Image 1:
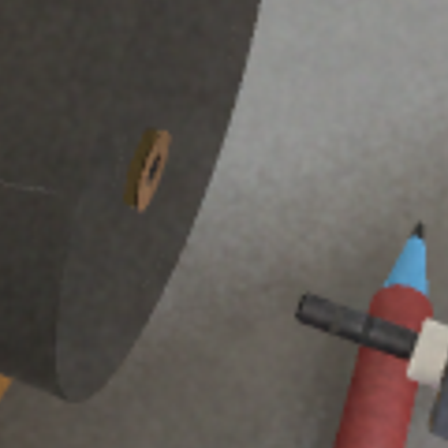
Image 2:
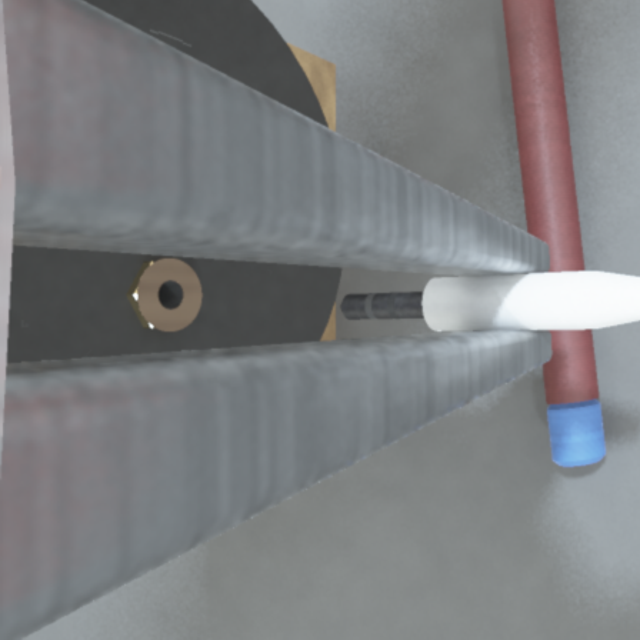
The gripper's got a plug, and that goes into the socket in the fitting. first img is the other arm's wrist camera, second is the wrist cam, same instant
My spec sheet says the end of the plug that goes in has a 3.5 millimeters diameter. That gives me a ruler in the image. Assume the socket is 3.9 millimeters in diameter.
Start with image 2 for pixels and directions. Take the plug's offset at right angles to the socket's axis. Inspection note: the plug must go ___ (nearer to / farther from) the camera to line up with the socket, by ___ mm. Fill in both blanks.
Nearer to, 9.8 mm

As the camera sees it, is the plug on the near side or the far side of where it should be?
the far side

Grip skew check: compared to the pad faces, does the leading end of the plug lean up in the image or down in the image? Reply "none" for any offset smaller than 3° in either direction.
none

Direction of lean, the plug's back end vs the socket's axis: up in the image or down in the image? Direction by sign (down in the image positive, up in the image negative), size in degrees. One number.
-1

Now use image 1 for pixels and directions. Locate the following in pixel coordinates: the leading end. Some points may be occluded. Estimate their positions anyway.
(299, 306)

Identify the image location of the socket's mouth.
(153, 170)

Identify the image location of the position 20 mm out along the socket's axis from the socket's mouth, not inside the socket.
(321, 229)

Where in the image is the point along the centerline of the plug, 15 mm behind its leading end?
(424, 350)

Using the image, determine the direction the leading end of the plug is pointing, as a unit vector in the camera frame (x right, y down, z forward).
[-0.88, -0.33, 0.34]

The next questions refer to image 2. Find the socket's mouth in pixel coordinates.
(170, 294)

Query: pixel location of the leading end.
(346, 306)

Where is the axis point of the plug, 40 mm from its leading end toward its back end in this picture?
(630, 298)

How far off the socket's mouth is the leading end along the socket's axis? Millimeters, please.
20.0 mm

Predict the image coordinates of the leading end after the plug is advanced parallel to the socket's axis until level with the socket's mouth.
(230, 307)

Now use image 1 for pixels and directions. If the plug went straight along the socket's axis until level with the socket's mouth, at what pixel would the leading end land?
(135, 246)
